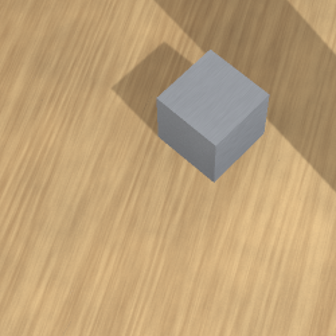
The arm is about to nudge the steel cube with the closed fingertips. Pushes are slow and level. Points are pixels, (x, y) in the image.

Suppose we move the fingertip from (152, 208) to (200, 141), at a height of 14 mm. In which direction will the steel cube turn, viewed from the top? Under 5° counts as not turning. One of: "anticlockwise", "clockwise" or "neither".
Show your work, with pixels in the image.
In the image, it goes mostly up.
The center of mass is at (212, 116). Projected to the push's height, it's at (211, 124).
The push's line passes through the center of mass.
Pushing up, through the center of mass, slides it with almost no turn.
Answer: neither
